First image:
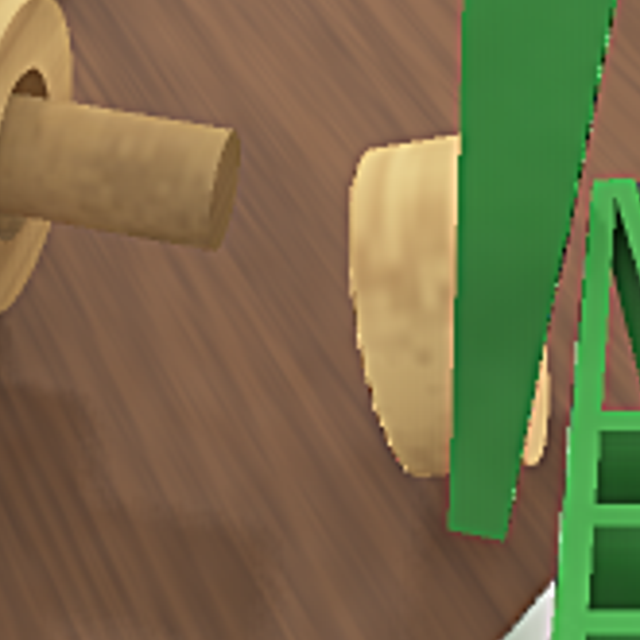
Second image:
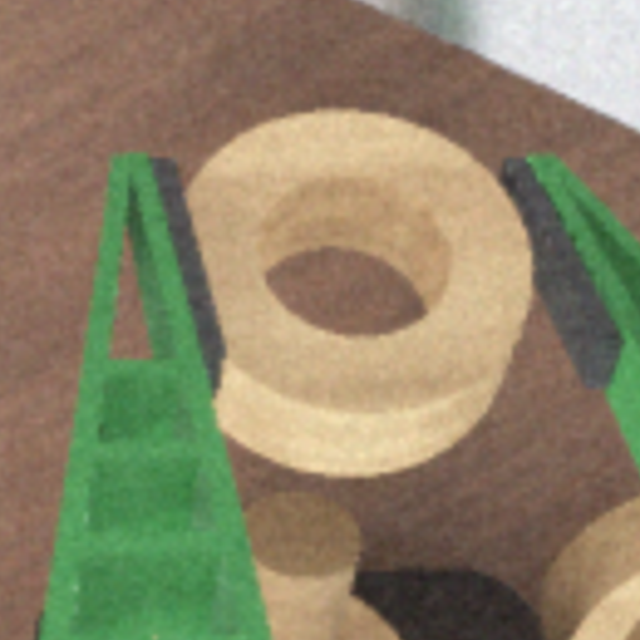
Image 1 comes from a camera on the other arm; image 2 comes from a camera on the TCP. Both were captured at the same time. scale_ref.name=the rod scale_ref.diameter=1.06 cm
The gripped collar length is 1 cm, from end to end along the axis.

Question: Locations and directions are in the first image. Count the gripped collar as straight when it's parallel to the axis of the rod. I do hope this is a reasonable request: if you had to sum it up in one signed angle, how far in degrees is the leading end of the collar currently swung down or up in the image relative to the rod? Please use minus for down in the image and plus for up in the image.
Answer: -18°
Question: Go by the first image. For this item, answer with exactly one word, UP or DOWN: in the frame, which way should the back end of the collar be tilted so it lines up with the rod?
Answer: DOWN
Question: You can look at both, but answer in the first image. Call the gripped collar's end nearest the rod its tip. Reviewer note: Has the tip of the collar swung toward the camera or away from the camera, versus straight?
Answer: The tip has swung 8° away from the camera.
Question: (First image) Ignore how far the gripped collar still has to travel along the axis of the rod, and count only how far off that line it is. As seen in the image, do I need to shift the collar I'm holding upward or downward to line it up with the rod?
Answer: upward
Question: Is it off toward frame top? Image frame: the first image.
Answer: No
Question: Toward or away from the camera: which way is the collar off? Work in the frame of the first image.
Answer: Away from the camera
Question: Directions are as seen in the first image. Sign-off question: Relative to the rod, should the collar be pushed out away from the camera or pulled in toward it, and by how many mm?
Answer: In toward the camera, 4 mm
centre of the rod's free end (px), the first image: [224, 191]
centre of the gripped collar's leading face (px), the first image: [396, 312]
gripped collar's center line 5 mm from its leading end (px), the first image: [452, 304]
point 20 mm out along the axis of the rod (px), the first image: [453, 231]
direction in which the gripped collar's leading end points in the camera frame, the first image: [-0.94, 0.15, 0.31]
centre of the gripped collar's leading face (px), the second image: [338, 323]
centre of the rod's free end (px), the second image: [300, 534]
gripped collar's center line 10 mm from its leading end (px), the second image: [354, 253]
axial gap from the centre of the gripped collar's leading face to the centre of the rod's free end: 16 mm
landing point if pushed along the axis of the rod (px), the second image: [308, 468]
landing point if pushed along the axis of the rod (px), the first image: [216, 279]
